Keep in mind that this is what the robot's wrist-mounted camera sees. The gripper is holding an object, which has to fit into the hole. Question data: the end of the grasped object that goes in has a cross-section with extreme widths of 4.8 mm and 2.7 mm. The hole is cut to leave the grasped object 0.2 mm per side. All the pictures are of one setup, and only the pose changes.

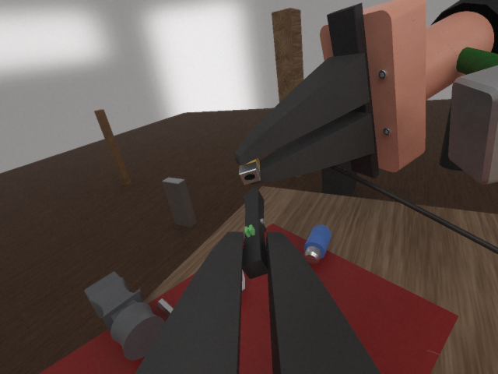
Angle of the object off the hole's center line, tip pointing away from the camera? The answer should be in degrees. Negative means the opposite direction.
0.0

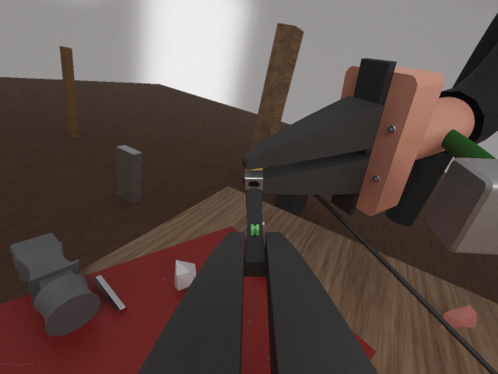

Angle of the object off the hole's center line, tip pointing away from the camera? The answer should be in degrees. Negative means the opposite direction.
0.0

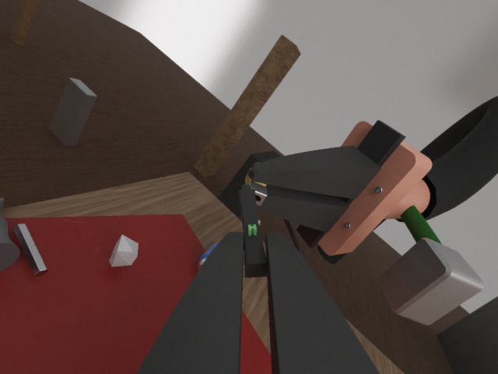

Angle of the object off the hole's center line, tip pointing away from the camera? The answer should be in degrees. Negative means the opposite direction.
-2.5
